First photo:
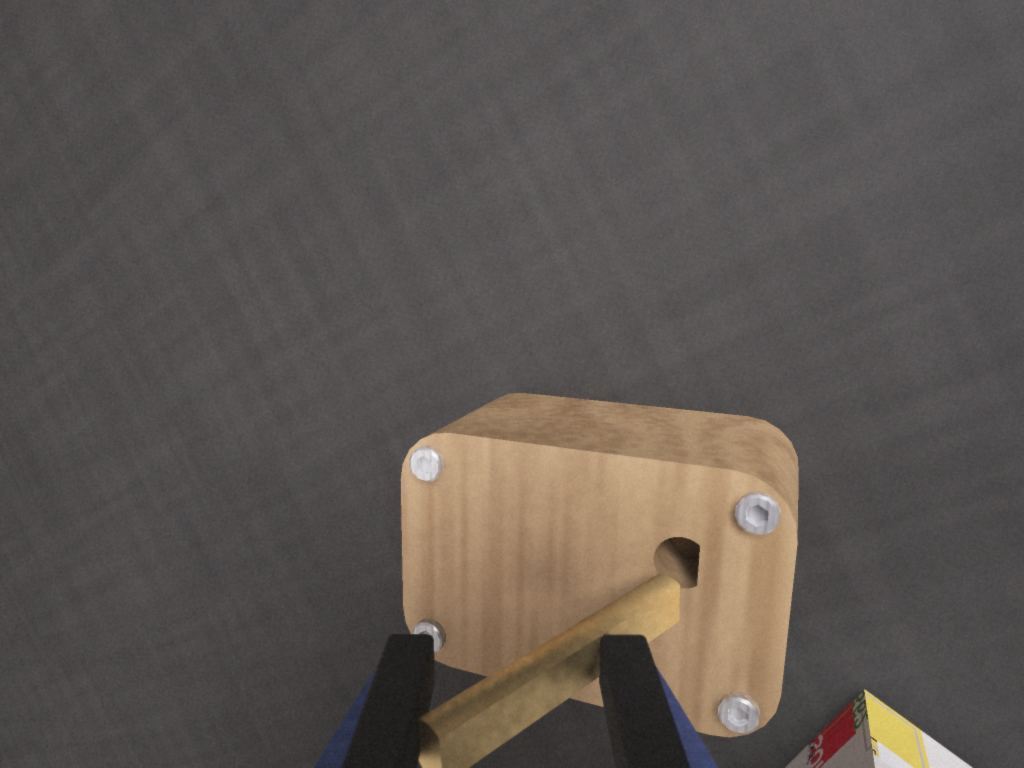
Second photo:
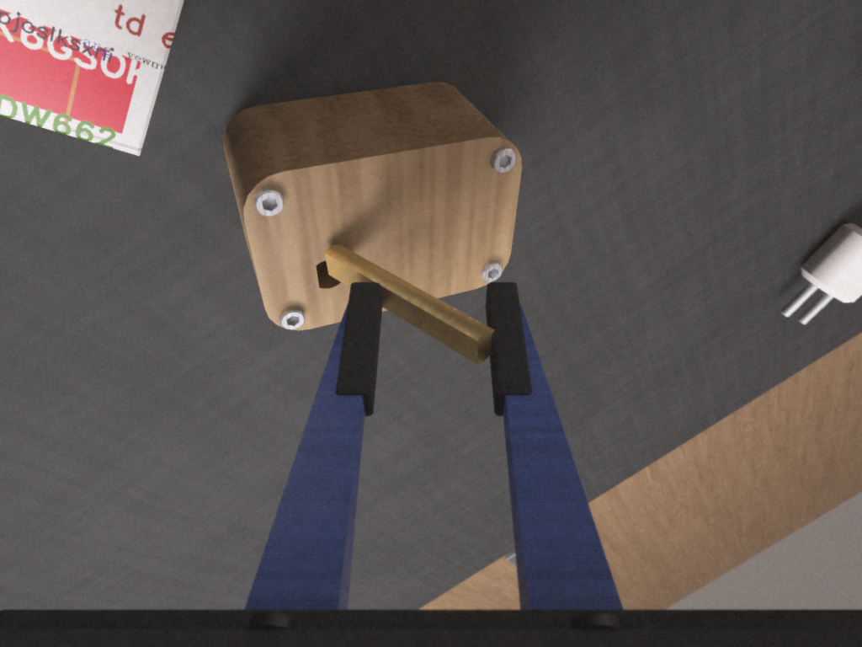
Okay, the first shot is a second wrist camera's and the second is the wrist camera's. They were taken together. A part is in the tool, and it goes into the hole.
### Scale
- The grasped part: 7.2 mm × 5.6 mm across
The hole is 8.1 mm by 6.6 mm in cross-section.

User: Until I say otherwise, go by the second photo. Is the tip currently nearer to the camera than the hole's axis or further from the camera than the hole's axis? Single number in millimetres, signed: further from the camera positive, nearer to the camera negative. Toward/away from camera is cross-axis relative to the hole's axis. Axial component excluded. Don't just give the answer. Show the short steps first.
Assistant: The second photo: tip at [333, 259], hole at [328, 274]
The first photo: tip at [667, 598], hole at [681, 562]
Let g be the gap along the axis, d the offset away from the second photo's camera, and s the offset to the right in the second photo
s ≈ 2.4 mm
In the second photo it looks -2.6 mm out along the axis: 0.63 g + 0.78 d - 0.01 s = -2.6
In the first photo it looks 5.5 mm out along the axis: 0.44 g - 0.8 d + 0.41 s = 5.5
Solving: g = 1.7 mm, d = -4.7 mm
Final answer: -4.7
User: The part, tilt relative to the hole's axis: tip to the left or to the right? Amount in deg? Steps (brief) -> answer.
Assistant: Tip at [333, 259]
30 mm back along its center line: [433, 317]
If it were straight, that would be at [373, 351]
The difference has a component of 68.7 px to the right
At about 5.22 px/mm, that's 68.7 / 5.22 = 13.2 mm
Its back end leans asin(13.2 / 30) = 26° that way, so its tip points to the left
Final answer: Left, 26°
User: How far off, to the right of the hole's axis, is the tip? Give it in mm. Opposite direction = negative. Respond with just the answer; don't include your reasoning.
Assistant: 2.4
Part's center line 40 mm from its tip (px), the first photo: [451, 738]
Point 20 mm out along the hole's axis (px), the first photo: [655, 632]
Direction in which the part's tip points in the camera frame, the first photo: [0.74, -0.19, 0.65]
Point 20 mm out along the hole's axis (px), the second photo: [352, 331]
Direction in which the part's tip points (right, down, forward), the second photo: [-0.73, -0.43, 0.53]
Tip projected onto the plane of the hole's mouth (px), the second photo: [331, 255]
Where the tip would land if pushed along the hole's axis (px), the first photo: [669, 592]
